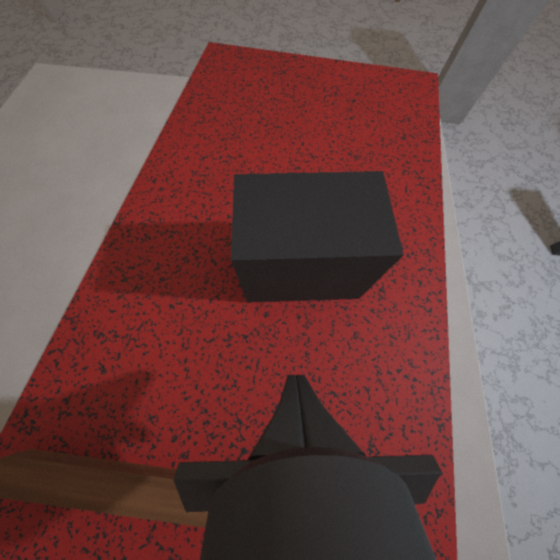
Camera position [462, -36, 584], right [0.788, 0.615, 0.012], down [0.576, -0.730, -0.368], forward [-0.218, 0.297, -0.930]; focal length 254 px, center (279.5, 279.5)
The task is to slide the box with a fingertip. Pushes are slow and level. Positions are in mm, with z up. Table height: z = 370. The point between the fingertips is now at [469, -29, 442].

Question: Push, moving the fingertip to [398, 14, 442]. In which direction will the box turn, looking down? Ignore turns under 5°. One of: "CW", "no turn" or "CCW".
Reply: CW
